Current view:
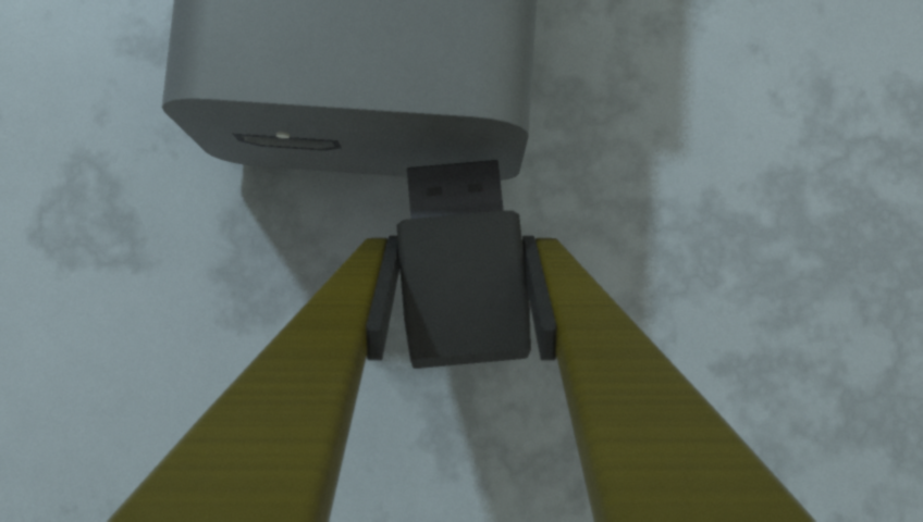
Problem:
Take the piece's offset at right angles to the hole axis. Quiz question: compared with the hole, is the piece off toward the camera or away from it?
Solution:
Toward it
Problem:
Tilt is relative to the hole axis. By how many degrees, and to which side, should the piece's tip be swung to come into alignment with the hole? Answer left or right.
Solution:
8 degrees, right
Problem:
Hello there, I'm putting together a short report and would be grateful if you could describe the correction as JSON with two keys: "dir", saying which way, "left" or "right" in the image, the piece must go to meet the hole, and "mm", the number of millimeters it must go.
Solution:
{"dir": "left", "mm": 26}
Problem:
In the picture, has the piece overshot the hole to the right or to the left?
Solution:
It has overshot to the right.
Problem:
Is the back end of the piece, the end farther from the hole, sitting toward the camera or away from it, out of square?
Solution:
Toward the camera
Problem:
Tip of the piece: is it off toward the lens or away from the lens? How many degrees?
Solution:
Away from the lens, 7°
